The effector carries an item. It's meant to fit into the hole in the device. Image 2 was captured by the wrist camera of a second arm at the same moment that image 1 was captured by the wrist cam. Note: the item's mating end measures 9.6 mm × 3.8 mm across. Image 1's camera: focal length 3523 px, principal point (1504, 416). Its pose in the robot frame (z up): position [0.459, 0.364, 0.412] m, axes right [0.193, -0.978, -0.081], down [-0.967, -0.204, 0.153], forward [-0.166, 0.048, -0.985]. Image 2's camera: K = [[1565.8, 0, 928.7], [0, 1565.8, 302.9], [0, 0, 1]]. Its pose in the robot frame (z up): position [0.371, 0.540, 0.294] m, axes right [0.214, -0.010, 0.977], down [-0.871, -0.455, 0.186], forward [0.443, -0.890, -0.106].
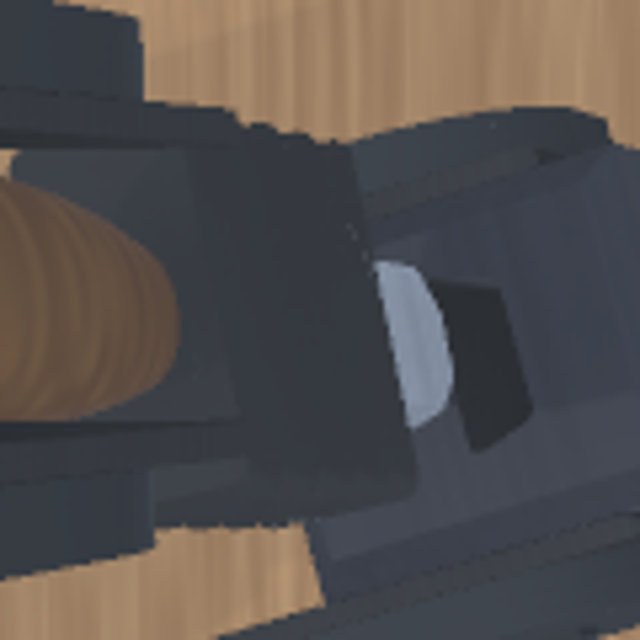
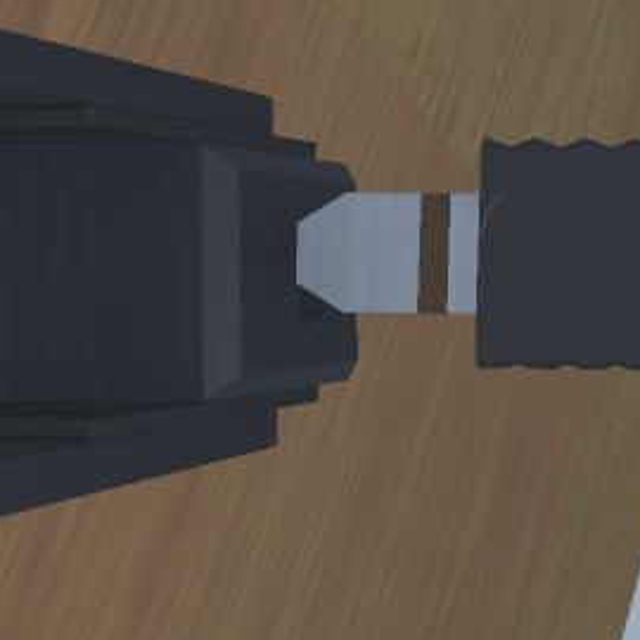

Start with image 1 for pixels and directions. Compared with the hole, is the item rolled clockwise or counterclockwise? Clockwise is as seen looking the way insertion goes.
clockwise
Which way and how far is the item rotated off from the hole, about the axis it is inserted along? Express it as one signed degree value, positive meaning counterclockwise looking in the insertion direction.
-4°
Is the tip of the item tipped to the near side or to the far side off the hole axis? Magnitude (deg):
far side, 2°
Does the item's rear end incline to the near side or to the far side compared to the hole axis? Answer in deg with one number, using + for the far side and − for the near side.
-2
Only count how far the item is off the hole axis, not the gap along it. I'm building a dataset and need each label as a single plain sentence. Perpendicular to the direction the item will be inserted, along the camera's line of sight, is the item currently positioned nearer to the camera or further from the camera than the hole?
It is positioned further from the camera.
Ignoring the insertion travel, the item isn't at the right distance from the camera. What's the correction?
Bring it closer to the camera.
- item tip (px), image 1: (430, 348)
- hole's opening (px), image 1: (481, 357)
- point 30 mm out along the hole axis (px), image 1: (204, 328)
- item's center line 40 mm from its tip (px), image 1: (58, 307)
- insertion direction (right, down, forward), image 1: [0.13, 0.03, 0.99]
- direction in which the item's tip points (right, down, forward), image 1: [0.09, 0.02, 1.00]
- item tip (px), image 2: (302, 253)
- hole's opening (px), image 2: (312, 268)
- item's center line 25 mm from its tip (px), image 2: (607, 256)
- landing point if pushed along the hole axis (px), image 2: (297, 253)
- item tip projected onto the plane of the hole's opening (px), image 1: (433, 349)
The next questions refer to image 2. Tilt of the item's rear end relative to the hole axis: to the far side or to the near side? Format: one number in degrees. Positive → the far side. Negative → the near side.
2
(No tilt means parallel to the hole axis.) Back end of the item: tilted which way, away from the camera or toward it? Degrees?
Away from the camera, 2°
